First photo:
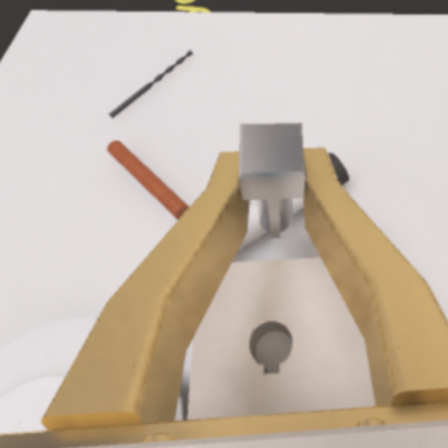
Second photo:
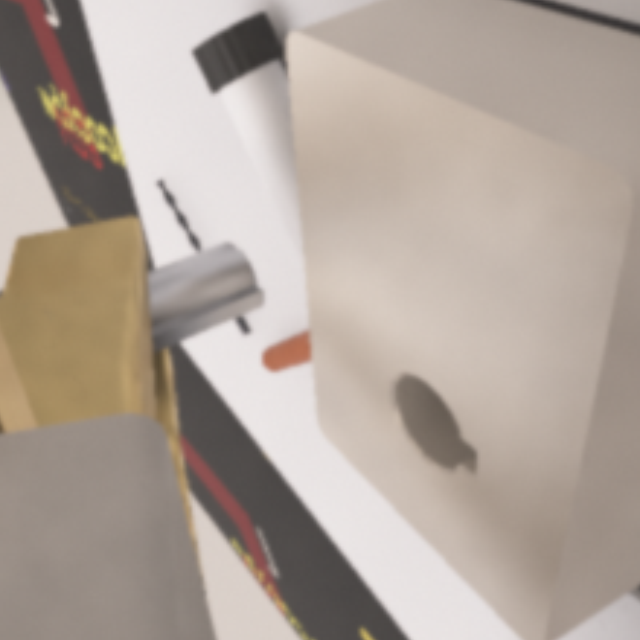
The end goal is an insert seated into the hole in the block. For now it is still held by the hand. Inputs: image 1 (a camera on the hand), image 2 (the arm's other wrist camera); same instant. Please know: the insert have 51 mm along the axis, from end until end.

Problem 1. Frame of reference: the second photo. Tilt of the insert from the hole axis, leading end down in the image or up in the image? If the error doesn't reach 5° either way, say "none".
none

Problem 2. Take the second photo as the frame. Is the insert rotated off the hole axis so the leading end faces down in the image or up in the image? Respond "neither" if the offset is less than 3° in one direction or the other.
neither

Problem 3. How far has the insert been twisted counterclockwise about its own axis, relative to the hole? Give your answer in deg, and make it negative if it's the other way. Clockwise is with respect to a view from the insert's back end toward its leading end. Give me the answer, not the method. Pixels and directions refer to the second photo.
0

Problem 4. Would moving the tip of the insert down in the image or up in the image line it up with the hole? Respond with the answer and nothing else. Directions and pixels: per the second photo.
Down

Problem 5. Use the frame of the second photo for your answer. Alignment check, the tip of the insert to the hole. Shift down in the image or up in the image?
Down

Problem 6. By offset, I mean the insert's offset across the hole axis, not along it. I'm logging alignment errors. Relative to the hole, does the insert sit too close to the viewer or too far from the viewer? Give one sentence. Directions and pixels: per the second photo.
It sits too far from the viewer.
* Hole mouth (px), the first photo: (270, 343)
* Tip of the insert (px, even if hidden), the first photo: (275, 218)
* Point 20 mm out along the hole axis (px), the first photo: (266, 333)
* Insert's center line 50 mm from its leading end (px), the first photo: (271, 148)
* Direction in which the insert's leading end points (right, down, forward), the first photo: [-0.06, 0.47, 0.88]
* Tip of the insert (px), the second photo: (241, 273)
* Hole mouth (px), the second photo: (426, 423)
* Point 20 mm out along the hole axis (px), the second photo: (308, 487)
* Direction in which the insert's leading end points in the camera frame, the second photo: [0.88, -0.37, 0.30]
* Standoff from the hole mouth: 3.6 mm
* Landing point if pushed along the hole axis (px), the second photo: (258, 266)
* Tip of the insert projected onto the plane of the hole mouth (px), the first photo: (276, 221)

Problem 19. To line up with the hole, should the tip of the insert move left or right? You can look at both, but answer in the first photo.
Left

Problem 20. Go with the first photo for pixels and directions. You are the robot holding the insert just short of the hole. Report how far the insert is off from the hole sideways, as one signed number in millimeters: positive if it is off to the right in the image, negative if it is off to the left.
+12.1 mm
